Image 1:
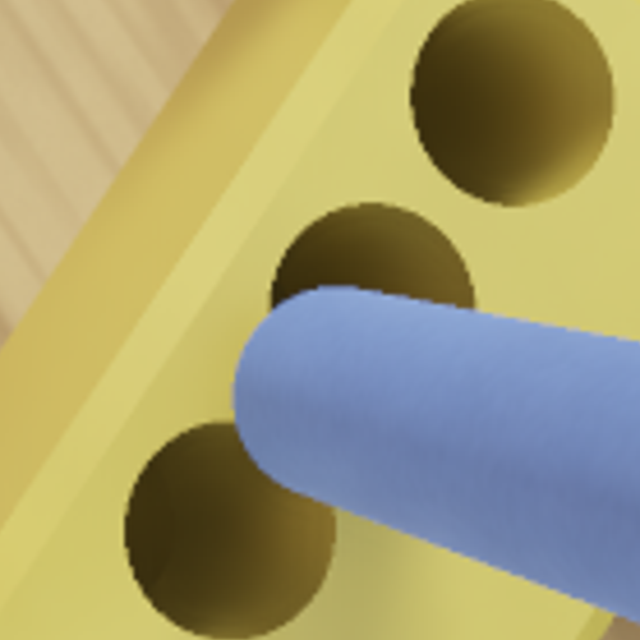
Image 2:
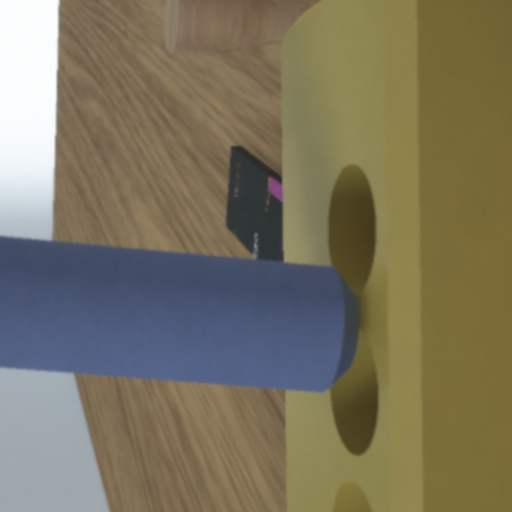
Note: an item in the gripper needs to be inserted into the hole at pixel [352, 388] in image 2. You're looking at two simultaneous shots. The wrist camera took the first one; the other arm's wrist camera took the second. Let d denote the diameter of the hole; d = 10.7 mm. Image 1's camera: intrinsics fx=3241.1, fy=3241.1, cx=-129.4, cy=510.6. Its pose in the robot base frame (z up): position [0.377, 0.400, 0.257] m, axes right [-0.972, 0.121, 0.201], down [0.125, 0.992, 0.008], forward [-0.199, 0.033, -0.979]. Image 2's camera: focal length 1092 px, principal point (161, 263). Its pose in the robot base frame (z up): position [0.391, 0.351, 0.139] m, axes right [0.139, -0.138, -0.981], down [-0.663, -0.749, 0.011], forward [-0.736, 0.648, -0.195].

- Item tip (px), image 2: (346, 331)
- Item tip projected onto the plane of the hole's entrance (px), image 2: (352, 330)
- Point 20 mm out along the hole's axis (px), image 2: (109, 397)
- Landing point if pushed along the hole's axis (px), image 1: (318, 389)
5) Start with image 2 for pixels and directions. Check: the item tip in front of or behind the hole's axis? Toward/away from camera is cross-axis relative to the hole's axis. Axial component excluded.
In front
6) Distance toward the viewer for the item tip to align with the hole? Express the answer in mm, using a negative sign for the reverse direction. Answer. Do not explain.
-0.6
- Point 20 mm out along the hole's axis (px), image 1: (537, 287)
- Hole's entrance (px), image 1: (373, 312)
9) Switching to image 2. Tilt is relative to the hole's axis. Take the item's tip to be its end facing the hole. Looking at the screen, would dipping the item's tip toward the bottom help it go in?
No
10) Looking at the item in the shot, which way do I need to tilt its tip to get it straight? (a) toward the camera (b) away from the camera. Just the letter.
b
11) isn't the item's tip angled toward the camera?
yes
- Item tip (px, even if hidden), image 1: (322, 389)
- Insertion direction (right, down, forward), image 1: [-0.20, -0.01, 0.98]
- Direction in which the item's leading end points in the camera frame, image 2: [0.99, 0.09, 0.13]
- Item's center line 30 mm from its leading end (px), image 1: (575, 461)
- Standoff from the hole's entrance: 0.6 mm
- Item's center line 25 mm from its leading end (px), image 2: (36, 304)
